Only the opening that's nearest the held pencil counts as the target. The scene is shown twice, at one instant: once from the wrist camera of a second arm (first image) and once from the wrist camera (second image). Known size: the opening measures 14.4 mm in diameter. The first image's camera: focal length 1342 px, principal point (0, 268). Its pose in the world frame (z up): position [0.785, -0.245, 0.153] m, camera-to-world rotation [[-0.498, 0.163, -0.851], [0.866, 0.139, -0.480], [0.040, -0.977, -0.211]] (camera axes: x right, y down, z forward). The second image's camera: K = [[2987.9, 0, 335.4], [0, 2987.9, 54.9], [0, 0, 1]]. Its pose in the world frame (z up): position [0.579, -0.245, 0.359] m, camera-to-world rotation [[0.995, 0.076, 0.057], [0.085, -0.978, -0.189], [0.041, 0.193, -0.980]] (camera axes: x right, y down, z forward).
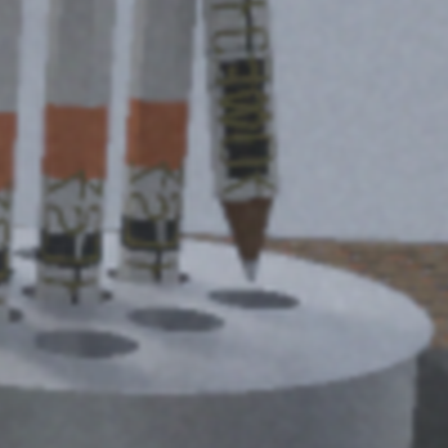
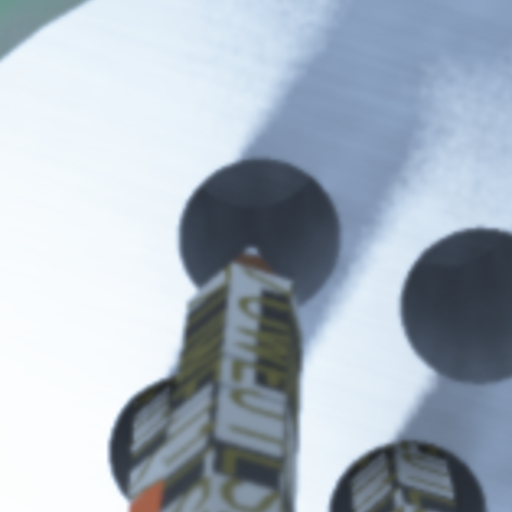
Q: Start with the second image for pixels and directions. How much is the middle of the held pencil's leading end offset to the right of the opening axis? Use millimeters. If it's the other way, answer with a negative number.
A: -1

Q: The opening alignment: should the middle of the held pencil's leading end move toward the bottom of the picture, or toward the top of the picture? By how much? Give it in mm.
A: up, 1 mm

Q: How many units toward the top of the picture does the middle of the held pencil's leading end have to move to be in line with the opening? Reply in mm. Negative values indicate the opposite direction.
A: +1

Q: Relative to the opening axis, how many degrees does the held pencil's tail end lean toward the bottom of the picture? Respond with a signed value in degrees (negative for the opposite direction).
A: +8.6

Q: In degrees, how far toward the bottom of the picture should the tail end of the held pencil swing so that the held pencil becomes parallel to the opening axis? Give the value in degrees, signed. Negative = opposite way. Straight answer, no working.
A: -8.6
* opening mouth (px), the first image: (253, 298)
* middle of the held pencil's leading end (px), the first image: (251, 282)
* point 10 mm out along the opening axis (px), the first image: (258, 235)
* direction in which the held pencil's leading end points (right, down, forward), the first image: [0.08, 0.99, 0.10]
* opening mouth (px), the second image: (259, 238)
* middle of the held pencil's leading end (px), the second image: (250, 253)
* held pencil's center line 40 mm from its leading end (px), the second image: (232, 470)
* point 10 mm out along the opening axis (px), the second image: (261, 268)
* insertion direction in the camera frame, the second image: [-0.04, -0.19, 0.98]
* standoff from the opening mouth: 2 mm
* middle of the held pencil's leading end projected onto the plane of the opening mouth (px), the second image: (250, 246)
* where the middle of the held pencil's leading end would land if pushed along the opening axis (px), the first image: (250, 297)
